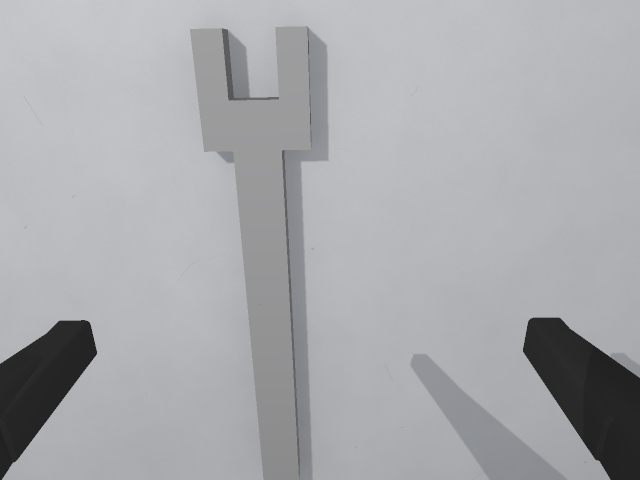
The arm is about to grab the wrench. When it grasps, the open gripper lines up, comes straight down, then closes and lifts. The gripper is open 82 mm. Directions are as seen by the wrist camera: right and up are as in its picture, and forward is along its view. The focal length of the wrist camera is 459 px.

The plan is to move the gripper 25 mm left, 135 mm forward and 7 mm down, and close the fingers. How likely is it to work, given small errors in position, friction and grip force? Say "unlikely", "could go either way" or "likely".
unlikely

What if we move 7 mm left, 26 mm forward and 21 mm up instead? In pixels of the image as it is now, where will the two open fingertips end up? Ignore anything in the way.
(116, 228) and (447, 226)

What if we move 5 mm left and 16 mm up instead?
(66, 253) and (495, 250)
